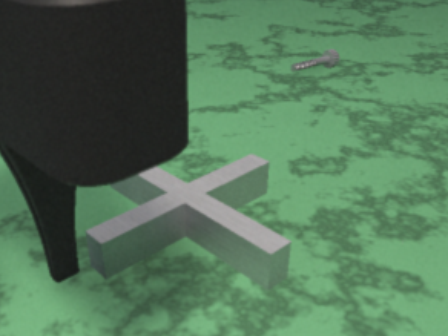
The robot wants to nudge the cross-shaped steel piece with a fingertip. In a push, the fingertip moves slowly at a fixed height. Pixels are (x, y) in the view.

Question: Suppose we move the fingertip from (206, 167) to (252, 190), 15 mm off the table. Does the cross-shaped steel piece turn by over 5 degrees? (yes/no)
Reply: yes
